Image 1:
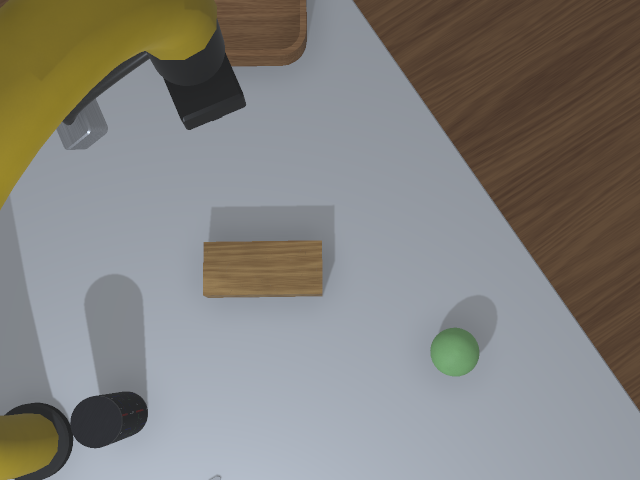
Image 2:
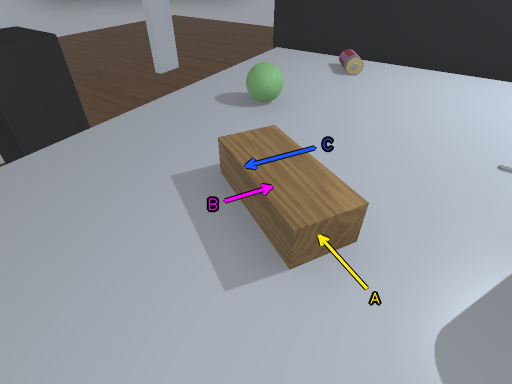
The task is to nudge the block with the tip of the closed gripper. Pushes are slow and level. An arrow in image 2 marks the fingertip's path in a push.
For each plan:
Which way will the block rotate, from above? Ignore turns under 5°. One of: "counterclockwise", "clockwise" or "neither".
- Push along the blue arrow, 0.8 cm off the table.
counterclockwise
